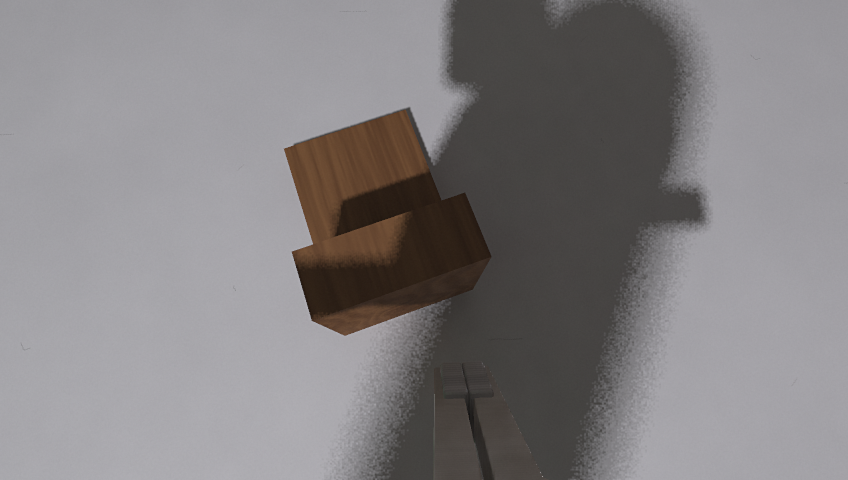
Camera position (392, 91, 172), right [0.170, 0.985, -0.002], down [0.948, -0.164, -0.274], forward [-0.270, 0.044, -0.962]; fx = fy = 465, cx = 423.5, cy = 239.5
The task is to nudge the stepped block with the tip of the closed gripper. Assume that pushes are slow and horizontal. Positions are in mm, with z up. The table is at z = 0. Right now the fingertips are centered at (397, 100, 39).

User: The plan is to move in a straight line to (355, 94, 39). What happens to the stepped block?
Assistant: It slides, and turns counterclockwise by about 10° (seen from above).

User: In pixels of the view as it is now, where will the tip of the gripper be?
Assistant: (415, 242)

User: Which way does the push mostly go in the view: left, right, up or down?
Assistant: up

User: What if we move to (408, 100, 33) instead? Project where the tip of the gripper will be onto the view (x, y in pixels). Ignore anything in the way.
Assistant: (467, 423)
